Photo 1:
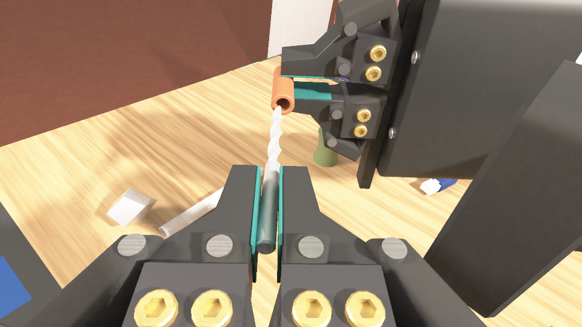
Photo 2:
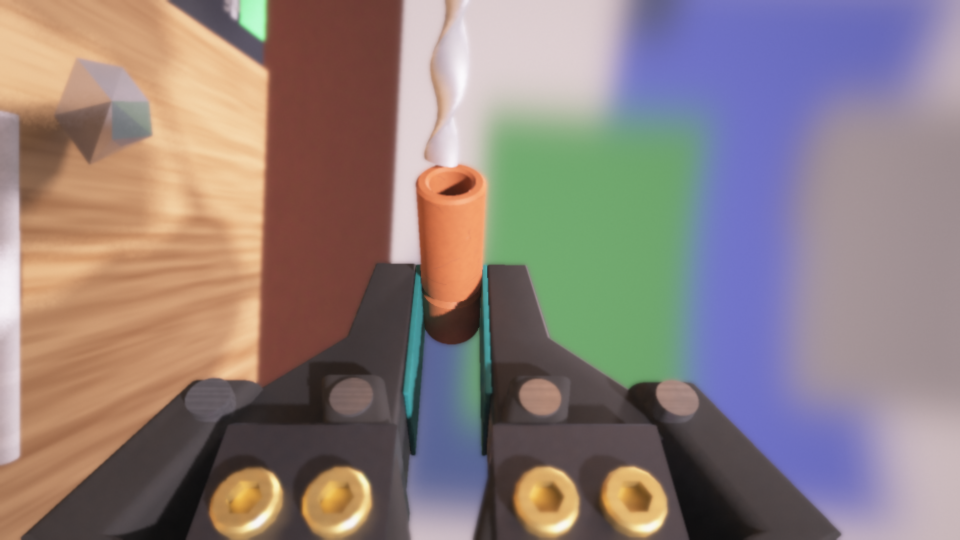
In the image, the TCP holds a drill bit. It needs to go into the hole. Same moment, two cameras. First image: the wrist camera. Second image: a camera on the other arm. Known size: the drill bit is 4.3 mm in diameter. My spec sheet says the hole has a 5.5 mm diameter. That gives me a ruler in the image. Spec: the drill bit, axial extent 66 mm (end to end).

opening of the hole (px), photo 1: (282, 105)
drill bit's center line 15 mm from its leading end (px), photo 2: (452, 36)
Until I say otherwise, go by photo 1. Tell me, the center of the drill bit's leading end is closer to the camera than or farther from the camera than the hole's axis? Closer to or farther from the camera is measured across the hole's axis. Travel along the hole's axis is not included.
farther
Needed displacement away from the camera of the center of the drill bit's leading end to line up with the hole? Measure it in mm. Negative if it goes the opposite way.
-1.3
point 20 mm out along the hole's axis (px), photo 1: (282, 136)
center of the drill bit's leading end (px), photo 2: (440, 161)
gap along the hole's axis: 1.8 mm
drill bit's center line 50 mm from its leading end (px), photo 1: (270, 197)
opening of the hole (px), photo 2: (450, 180)
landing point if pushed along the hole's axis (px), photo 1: (278, 108)
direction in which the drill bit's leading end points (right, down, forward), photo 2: [-0.13, 0.73, 0.67]
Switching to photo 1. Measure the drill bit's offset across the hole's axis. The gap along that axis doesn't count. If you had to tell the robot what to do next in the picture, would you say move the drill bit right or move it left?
I'd say move it right.
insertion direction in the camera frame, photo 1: [-0.01, -0.64, 0.76]
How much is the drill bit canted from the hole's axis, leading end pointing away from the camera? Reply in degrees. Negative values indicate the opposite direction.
+6
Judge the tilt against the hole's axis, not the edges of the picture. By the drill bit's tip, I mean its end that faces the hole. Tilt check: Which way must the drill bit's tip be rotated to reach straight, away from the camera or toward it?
The tip must be rotated 6° toward the camera.
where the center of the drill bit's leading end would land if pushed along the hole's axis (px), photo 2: (440, 173)
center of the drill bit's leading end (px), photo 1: (278, 110)
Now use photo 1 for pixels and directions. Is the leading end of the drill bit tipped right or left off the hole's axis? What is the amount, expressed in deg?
right, 1°
